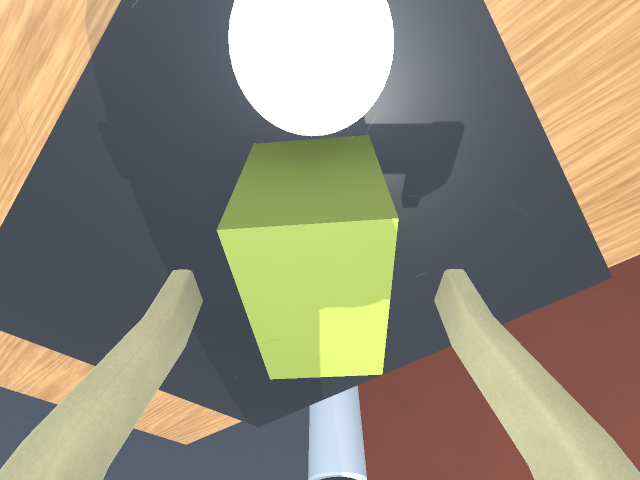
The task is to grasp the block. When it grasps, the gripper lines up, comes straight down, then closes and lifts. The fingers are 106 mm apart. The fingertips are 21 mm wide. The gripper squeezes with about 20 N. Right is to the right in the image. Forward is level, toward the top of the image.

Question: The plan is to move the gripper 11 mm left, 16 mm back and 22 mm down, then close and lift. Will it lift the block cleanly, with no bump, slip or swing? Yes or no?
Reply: Yes

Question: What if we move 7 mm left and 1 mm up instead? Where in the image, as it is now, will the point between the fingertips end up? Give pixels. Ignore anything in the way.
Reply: (303, 289)

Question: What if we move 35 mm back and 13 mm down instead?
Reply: (318, 313)
